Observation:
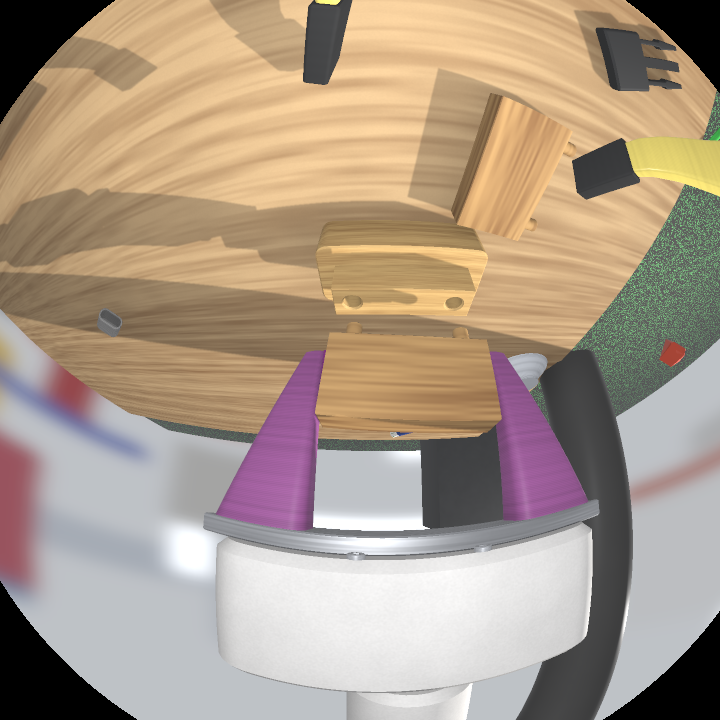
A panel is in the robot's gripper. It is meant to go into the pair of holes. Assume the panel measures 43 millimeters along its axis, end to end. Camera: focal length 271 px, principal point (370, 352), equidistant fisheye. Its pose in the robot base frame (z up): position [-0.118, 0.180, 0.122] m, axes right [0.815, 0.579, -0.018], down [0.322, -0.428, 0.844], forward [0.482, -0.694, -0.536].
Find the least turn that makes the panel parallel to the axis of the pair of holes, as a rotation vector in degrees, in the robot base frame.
[1, 4, 0]
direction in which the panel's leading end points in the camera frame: [0.07, -0.82, 0.57]
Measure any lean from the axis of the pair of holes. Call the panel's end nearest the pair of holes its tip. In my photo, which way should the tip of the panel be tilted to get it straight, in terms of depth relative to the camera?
Toward the camera
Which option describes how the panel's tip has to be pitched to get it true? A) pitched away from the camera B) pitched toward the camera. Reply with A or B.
B
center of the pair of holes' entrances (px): (404, 302)
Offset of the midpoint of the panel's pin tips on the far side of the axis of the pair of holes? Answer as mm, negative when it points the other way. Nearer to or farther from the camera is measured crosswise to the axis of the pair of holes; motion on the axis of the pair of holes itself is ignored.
3.7
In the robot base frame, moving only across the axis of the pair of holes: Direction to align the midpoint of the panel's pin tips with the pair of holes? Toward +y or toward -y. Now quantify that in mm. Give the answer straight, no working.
+y, 2.0 mm
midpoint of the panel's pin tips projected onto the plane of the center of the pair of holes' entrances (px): (406, 308)
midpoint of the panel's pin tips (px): (408, 328)
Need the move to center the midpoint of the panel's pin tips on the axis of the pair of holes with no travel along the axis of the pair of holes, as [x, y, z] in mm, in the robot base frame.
[-3.3, 2.0, 0.0]
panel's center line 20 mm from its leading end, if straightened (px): (411, 369)
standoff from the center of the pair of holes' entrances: 11.4 mm
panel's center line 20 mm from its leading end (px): (409, 368)
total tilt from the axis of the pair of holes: 4°
